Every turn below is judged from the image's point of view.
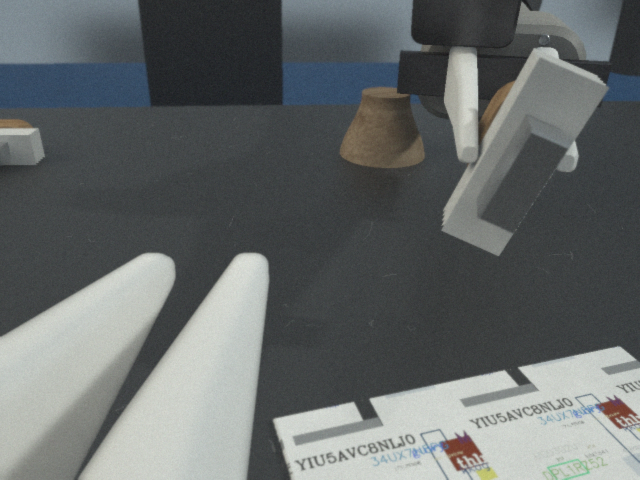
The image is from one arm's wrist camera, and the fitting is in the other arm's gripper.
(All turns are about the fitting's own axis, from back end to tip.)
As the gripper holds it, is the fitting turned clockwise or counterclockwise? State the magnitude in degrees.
clockwise, 19.7°
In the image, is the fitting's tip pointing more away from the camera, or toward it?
toward
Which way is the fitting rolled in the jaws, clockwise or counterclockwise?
clockwise
